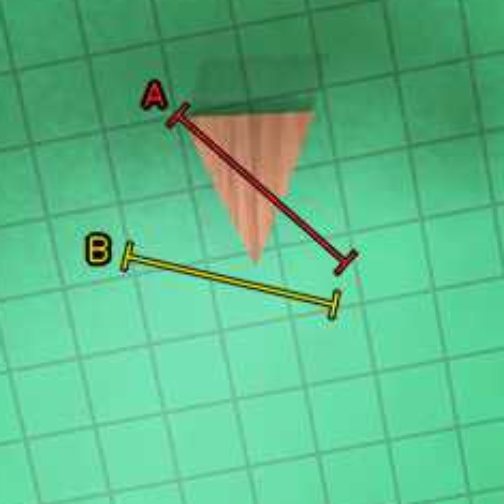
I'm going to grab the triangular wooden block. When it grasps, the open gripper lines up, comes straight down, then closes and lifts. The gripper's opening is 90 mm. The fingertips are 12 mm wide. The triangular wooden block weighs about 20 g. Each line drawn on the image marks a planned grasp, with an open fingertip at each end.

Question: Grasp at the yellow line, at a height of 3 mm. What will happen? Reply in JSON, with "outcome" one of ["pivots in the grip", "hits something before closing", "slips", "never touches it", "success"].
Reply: {"outcome": "never touches it"}
